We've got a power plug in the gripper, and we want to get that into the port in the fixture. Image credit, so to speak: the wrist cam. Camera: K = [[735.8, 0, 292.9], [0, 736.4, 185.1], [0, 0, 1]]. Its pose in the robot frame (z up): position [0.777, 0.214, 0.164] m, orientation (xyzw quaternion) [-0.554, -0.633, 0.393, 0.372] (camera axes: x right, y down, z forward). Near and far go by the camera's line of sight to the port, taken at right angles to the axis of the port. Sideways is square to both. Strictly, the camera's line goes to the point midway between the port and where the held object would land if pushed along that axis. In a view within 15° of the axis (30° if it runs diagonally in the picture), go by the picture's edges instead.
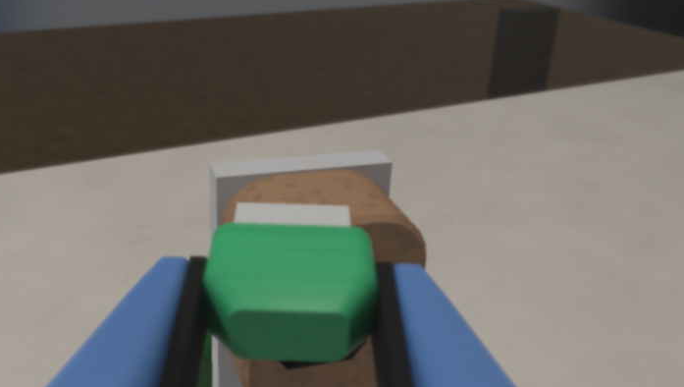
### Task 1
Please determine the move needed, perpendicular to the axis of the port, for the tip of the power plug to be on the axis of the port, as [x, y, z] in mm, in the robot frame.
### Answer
[-2.9, 6.9, -26.3]
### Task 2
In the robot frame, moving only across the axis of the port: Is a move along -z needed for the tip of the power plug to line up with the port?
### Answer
yes
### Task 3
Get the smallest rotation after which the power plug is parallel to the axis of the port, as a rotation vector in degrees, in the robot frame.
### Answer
[2, -4, 17]
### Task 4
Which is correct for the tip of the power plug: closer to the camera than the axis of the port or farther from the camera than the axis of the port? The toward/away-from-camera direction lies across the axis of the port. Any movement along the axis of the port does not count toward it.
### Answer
closer
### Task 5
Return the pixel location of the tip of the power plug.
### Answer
(292, 227)
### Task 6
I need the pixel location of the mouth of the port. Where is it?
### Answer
(321, 344)
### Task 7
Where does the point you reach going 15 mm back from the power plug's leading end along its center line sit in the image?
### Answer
(290, 285)
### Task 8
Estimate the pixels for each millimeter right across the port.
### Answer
5.7
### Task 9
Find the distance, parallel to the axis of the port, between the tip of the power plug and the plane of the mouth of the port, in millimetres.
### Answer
4.3 mm
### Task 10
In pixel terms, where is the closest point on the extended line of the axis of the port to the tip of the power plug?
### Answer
(329, 359)
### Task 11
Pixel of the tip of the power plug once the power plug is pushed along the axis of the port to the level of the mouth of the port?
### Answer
(284, 214)
